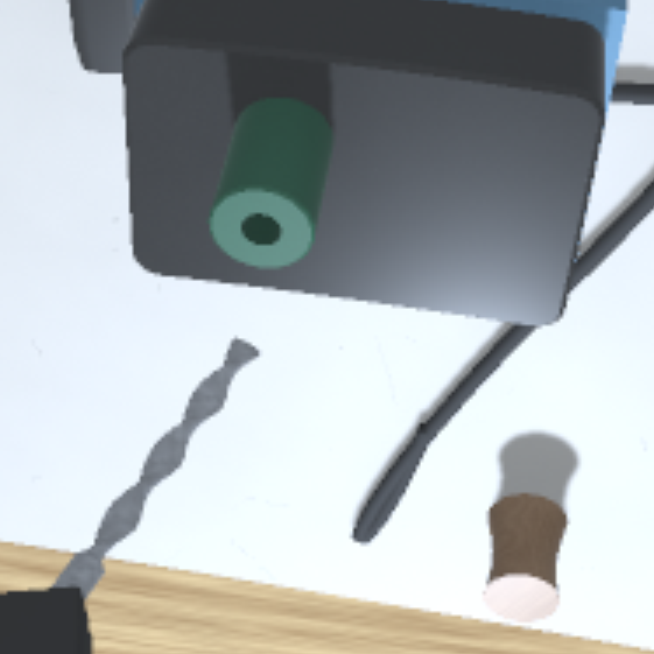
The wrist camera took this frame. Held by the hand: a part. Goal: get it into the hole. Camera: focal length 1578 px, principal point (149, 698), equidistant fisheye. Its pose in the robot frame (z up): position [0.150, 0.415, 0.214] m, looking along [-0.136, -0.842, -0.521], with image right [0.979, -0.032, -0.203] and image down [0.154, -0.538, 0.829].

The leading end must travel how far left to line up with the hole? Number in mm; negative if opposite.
1.5
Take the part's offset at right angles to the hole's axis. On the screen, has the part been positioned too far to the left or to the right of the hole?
It has been positioned too far to the right.
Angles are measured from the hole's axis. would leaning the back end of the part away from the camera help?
no
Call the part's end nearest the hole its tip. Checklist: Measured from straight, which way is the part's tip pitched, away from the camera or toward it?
The tip is pitched 8.9° toward the camera.
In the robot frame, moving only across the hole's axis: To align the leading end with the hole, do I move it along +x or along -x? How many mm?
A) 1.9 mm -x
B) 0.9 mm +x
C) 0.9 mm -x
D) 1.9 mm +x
A
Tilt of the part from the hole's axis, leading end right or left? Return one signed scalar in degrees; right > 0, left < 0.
18.5
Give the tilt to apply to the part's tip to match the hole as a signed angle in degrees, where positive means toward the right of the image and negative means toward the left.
-18.5°
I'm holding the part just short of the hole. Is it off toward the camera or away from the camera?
It's off toward the camera.
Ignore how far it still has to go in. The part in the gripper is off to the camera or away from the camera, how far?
To the camera, 2.8 mm.
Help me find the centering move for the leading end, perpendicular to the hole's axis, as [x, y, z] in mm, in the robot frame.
[-1.9, -2.6, 0.0]
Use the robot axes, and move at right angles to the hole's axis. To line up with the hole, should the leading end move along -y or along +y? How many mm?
-y, 2.6 mm
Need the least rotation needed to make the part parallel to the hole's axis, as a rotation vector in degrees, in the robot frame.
[-6, 20, 0]
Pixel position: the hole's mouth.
(261, 229)
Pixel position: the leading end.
(246, 346)
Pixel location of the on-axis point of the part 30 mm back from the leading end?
(96, 554)
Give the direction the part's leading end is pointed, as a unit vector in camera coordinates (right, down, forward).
[0.52, -0.78, 0.36]
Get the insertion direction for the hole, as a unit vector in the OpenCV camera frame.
[0.20, -0.83, 0.52]
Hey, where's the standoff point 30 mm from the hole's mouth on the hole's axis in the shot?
(215, 412)
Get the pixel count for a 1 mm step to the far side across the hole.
6.4
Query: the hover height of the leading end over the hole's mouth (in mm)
22.3 mm
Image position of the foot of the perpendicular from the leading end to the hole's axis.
(228, 361)
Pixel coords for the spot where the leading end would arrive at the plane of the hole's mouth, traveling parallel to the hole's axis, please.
(278, 215)
